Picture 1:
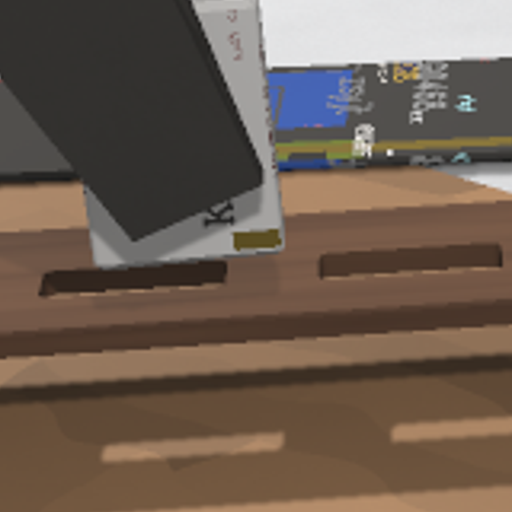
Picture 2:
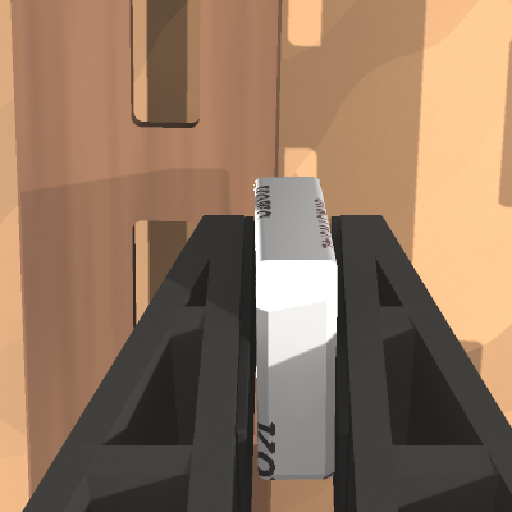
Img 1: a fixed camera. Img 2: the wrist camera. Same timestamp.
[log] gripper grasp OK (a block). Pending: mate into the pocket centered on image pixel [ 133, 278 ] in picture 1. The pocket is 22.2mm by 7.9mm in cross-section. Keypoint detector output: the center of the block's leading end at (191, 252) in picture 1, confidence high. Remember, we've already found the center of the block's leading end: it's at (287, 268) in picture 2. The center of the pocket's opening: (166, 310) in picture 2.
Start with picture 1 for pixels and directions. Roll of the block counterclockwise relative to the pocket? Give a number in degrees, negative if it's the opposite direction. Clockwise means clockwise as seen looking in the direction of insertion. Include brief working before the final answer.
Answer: Across its leading end, its midline runs from (104, 260) to (277, 244)
Matched to the pocket, that would run from (104, 259) to (277, 245)
So it's rolled about 1° counterclockwise
Answer: +1
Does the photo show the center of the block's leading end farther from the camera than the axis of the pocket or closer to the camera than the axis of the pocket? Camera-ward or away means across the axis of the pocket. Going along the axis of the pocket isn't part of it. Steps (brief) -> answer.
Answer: Picture 1: leading end at (191, 252), pocket at (133, 278)
Picture 2: leading end at (287, 268), pocket at (166, 310)
Let g be the gap along the axis, d the offset away from picture 1's camera, and s the offset to the right in picture 1
s ≈ 7.0 mm
In picture 1 it looks 2.3 mm out along the axis: 0.91 g + 0.41 d = 2.3
In picture 2 it looks 11.9 mm across the axis (right is positive): -0.94 d - 0.33 s = 11.9
Solving: g = 9.3 mm, d = -15.1 mm
Answer: Closer
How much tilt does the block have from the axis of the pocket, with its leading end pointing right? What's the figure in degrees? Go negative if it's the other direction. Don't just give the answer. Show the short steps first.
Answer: Leading end at (191, 252)
10 mm back along its center line: (181, 173)
If it were straight, that would be at (182, 172)
The difference has a component of 1.9 px left
At about 8.97 px/mm, that's 1.9 / 8.97 = 0.2 mm
Its tail end leans asin(0.2 / 10) = 1° that way, so its leading end points right
Answer: +1
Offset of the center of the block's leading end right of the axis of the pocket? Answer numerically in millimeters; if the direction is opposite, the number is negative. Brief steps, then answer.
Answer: Leading end at (191, 252), pocket at (133, 278)
Gap along the axis ≈ 9.3 mm
Pushed straight in, it lands at (199, 325)
Its miss has a component of 59.8 px right
Scale that way ≈ 8.58 px/mm
Offset = 59.8 / 8.58 = 7.0 mm
Answer: +7.0
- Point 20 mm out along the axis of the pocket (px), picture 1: (115, 125)
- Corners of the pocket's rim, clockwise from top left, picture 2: (132, 220), (199, 222), (198, 397), (134, 396)
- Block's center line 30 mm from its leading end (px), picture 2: (296, 371)
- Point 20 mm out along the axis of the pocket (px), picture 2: (150, 371)
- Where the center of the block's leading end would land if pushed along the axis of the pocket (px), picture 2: (286, 245)
